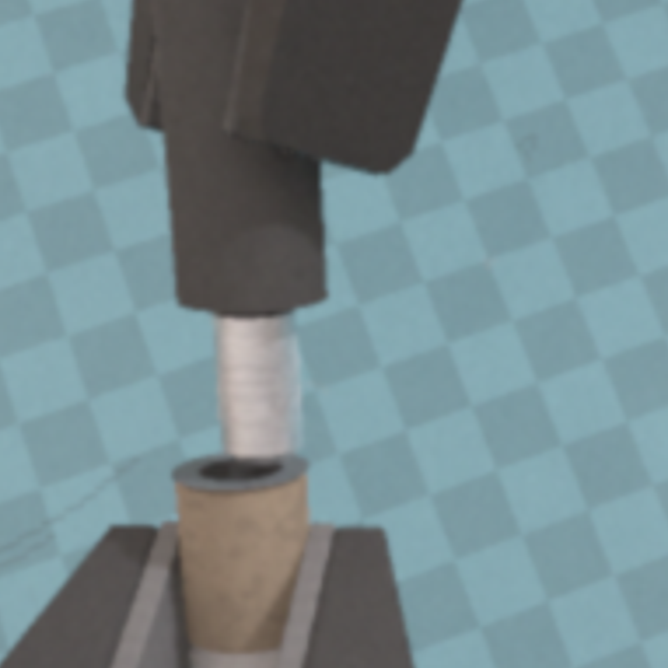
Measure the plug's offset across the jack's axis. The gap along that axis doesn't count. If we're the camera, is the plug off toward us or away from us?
toward us
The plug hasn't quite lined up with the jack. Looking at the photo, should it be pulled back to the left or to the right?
It should be pulled back to the left.
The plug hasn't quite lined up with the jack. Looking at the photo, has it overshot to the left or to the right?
It has overshot to the right.
